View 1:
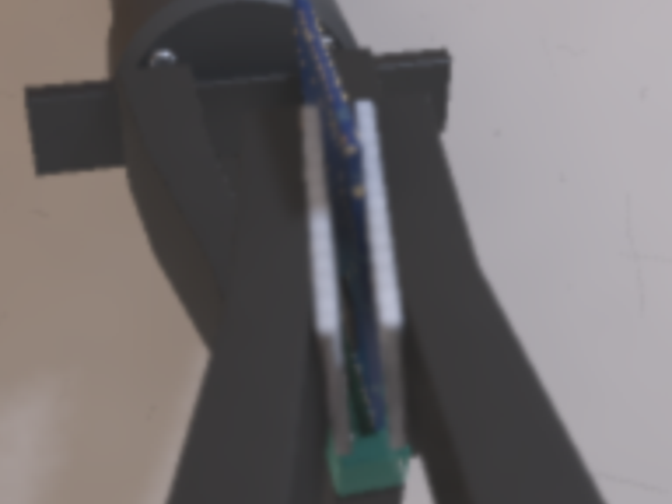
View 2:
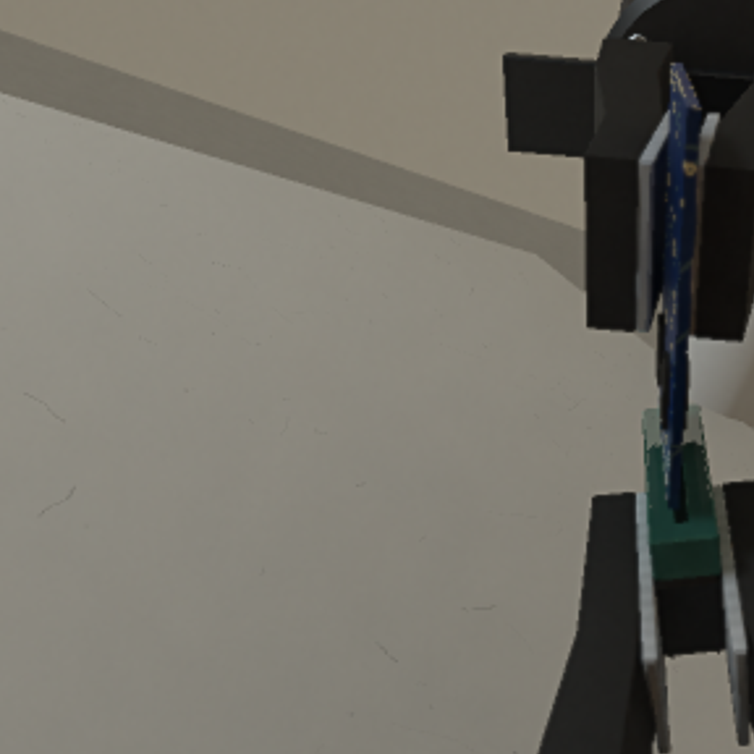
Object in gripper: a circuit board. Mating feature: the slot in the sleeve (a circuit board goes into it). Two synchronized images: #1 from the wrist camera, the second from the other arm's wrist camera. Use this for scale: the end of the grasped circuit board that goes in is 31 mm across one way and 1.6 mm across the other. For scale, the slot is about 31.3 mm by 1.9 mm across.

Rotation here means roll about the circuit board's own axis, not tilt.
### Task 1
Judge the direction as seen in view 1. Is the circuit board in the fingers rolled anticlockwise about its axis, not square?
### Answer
yes
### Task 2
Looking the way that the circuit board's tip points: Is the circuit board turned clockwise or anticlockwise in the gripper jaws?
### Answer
anticlockwise
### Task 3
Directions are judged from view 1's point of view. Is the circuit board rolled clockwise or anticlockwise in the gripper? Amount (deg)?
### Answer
9° anticlockwise
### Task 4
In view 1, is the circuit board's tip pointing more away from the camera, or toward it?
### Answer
away
